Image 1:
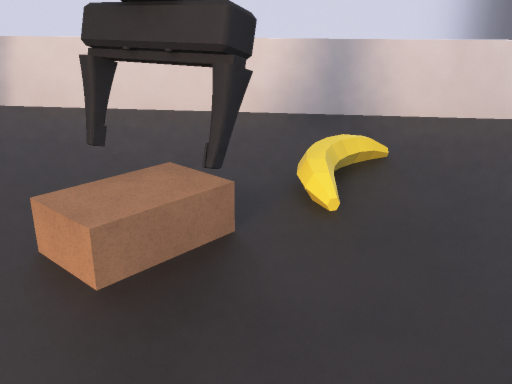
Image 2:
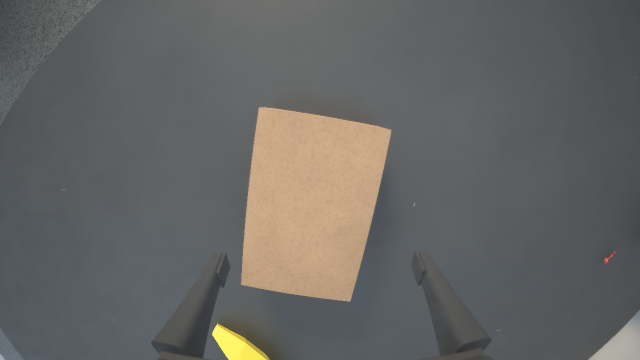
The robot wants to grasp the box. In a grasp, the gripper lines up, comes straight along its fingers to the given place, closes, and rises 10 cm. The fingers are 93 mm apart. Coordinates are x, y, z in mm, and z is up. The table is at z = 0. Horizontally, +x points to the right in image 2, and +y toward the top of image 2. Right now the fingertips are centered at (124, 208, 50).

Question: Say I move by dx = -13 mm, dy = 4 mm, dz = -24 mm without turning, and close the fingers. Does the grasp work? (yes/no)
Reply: yes
